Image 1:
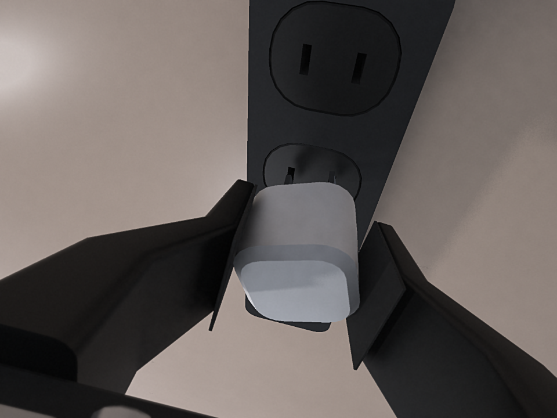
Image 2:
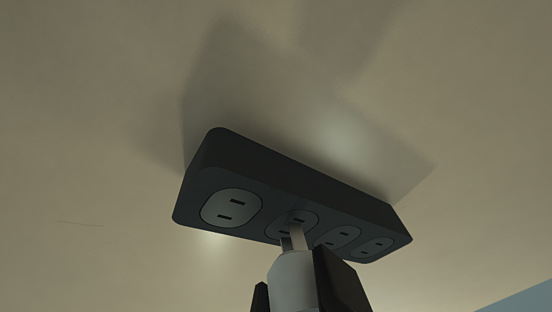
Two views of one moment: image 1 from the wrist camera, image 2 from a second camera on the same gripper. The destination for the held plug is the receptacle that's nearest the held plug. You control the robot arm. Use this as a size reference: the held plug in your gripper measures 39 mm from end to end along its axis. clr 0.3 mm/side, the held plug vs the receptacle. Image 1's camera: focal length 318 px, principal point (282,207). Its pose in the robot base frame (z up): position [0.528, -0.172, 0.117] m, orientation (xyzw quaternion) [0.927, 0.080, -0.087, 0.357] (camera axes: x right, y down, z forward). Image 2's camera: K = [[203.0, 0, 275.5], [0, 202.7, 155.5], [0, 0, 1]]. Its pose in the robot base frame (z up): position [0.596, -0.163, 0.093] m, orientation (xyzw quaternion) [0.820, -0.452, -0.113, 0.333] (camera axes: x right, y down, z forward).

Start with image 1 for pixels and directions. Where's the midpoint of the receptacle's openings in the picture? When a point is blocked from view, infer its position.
(310,180)
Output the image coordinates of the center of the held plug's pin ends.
(311,181)
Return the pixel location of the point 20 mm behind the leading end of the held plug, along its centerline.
(305,228)
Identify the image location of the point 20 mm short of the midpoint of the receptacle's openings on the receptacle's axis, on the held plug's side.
(298,225)
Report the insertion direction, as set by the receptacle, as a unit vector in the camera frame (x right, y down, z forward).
[0.22, -0.65, 0.73]
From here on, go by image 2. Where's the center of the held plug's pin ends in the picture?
(289,230)
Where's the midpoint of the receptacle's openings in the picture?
(291,226)
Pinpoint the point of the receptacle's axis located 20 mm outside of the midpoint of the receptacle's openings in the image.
(299,266)
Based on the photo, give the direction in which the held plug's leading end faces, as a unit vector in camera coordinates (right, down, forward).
[-0.16, -0.60, 0.79]
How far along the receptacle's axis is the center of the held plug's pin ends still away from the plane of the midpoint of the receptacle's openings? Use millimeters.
3.0 mm
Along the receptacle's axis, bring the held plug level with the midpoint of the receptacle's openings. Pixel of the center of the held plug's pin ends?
(288,225)
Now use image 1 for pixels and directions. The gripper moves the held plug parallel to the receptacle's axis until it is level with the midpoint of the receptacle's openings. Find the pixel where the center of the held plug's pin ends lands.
(313,175)
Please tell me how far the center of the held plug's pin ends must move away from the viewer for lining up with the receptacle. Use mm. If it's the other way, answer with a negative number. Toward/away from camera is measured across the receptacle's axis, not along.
+2.3
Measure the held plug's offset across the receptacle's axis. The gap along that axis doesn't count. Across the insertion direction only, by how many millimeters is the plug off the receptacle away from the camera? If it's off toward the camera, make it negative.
-2.3 mm
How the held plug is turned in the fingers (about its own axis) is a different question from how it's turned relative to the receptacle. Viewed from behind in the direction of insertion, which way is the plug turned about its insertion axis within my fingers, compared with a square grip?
Anticlockwise
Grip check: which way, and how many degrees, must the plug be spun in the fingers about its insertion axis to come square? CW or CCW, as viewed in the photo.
CW 27°
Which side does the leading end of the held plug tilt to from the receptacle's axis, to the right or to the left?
left
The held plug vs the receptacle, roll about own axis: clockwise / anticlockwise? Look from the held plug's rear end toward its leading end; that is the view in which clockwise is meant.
anticlockwise
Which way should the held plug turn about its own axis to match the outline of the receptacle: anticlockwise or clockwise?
clockwise
